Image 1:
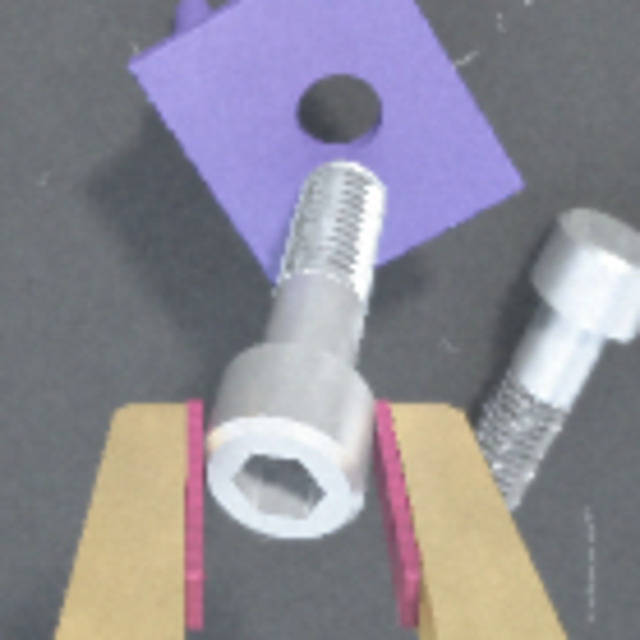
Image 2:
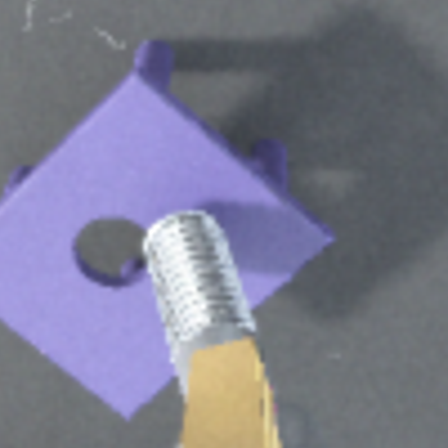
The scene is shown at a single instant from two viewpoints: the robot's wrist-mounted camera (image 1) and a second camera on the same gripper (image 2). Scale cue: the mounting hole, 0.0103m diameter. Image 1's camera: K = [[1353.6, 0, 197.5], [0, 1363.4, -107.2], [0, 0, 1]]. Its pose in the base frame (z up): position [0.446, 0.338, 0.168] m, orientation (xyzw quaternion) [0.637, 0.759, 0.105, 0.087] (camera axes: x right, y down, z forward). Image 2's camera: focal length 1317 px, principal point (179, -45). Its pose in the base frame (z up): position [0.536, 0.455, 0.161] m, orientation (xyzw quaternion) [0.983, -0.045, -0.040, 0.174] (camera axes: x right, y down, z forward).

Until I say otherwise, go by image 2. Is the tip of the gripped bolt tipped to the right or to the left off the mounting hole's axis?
Left
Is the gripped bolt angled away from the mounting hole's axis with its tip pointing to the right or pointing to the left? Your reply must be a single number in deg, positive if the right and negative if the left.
-17
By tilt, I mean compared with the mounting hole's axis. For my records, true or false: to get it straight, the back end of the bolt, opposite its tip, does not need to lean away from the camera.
True
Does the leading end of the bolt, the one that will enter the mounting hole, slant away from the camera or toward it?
toward
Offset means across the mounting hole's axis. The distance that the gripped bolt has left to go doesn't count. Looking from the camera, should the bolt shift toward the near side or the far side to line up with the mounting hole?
Far side
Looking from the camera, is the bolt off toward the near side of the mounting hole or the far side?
Near side
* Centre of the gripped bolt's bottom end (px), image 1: (344, 192)
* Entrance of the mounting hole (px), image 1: (339, 114)
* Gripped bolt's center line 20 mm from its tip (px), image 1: (317, 315)
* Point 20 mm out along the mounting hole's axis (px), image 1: (359, 197)
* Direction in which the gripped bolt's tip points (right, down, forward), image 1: [0.24, -0.45, 0.86]
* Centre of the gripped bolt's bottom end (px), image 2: (183, 239)
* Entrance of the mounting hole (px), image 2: (114, 252)
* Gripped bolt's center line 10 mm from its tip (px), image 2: (201, 298)
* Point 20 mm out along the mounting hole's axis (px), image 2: (94, 354)
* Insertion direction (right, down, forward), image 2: [0.06, -0.35, 0.94]
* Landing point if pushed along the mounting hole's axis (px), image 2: (183, 232)
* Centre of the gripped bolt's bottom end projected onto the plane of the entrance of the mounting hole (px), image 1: (343, 186)
